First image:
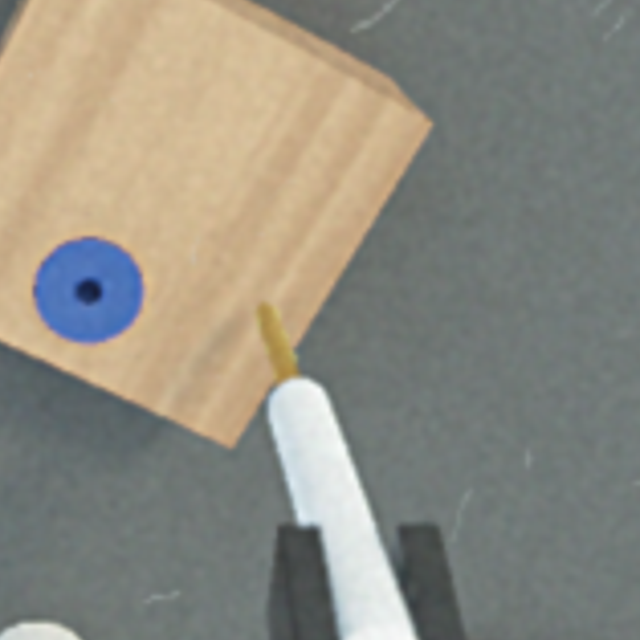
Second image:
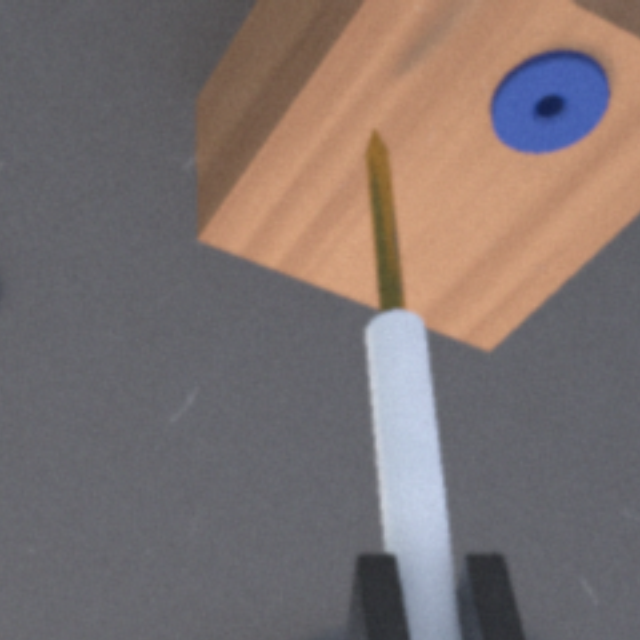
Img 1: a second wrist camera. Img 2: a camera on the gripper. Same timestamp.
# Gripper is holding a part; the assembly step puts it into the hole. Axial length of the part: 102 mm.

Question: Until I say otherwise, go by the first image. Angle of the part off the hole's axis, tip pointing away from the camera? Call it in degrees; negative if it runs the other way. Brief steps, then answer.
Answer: Tip at [262, 302]
50 mm back along its center line: [308, 438]
If it were straight, that would be at [306, 438]
The difference has a component of 0.2 px away from the camera
At about 6.93 px/mm, that's 0.2 / 6.93 = 0.0 mm
Its rear end leans asin(0.0 / 50) = 0° that way
So: 0

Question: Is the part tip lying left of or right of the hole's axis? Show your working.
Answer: Tip at [262, 302], hole at [88, 294]
Gap along the axis ≈ 4.0 mm
Pushed straight in, it lands at [259, 293]
Its miss has a component of 167.8 px right
Scale that way ≈ 6.21 px/mm
Offset = 167.8 / 6.21 = 27.0 mm
So: Right

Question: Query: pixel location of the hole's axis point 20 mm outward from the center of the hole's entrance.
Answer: [90, 340]

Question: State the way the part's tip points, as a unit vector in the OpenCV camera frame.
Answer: [0.00, -0.53, 0.85]

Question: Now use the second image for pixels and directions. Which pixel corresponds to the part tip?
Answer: [374, 129]

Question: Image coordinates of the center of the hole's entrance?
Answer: [550, 109]

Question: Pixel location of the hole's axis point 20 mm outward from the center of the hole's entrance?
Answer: [569, 202]

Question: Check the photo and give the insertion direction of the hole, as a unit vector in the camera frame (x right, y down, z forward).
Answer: [0.00, -0.88, 0.48]

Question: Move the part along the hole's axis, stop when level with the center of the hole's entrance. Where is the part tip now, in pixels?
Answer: [372, 111]
